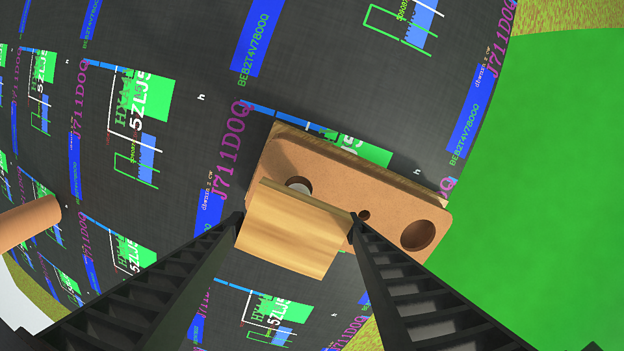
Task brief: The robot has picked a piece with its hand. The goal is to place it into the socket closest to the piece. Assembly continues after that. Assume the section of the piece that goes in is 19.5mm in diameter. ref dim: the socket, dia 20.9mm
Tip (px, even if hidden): [297, 195]
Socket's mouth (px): [298, 189]
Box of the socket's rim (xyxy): [284, 176, 311, 201]
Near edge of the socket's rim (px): [300, 176]
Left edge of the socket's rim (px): [284, 187]
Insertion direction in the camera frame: [0.02, -0.33, 0.95]
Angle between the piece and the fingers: 0 degrees
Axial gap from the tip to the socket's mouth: 11.6 mm
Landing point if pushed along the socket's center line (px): [298, 189]
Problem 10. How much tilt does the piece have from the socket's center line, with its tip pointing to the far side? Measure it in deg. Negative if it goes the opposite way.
8
